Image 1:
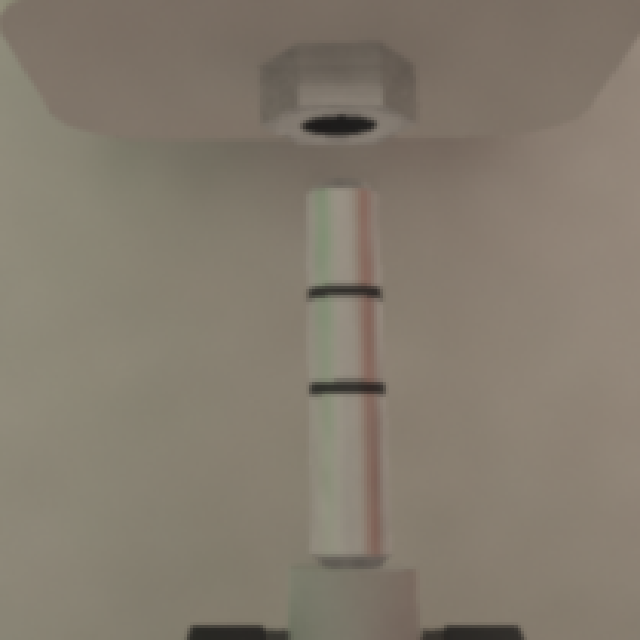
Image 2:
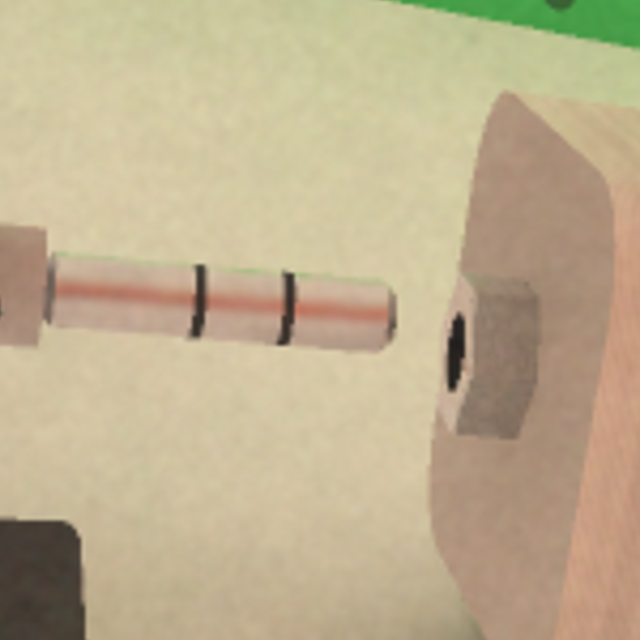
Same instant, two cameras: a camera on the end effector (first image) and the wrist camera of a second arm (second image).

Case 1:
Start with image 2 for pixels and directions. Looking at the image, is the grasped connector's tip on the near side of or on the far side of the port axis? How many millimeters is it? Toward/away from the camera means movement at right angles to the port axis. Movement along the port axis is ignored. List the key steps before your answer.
Image 2: tip at [392, 318], port at [456, 352]
Image 1: tip at [341, 184], port at [339, 125]
Let g be the gap along the axis, d the offset away from image 2's camera, and s the offset downward in image 2
s ≈ -2.4 mm
In image 2 it looks 5.8 mm out along the axis: 0.98 g + 0.22 d = 5.8
In image 1 it looks 0.1 mm across the axis (right is positive): -0.98 d + 0.2 s = 0.1
Solving: g = 6.1 mm, d = -0.6 mm
So: near side, 0.6 mm
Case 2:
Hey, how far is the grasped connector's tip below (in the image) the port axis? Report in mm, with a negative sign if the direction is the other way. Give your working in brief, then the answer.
Tip at [392, 318], port at [456, 352]
Gap along the axis ≈ 6.1 mm
Pushed straight in, it lands at [460, 325]
Its miss has a component of 27.0 px toward the top of the picture
Scale that way ≈ 11.47 px/mm
Offset = 27.0 / 11.47 = 2.4 mm
So: -2.4
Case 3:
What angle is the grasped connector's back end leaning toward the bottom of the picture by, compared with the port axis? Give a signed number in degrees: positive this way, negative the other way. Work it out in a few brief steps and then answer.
Tip at [392, 318]
30 mm back along its center line: [40, 288]
If it were straight, that would be at [41, 279]
The difference has a component of 8.4 px toward the bottom of the picture
At about 11.94 px/mm, that's 8.4 / 11.94 = 0.7 mm
Its back end leans asin(0.7 / 30) = 1° that way, so its tip points toward the top of the picture
So: +1
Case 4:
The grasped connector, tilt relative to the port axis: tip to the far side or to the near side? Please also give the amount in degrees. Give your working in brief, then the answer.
If it were straight, the grasped connector would be seen about 79° from end-on
It's seen about 79° from end-on
Its back end leans 79 - 79 = 0°
So: 0 degrees
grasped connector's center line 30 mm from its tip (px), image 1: [352, 567]
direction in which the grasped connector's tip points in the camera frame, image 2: [0.96, 0.07, 0.27]
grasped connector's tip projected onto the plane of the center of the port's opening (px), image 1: [339, 117]
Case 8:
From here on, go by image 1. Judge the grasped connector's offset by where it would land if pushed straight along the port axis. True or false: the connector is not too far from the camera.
True
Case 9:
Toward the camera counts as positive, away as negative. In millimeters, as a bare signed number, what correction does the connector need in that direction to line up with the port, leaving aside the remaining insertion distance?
-2.4
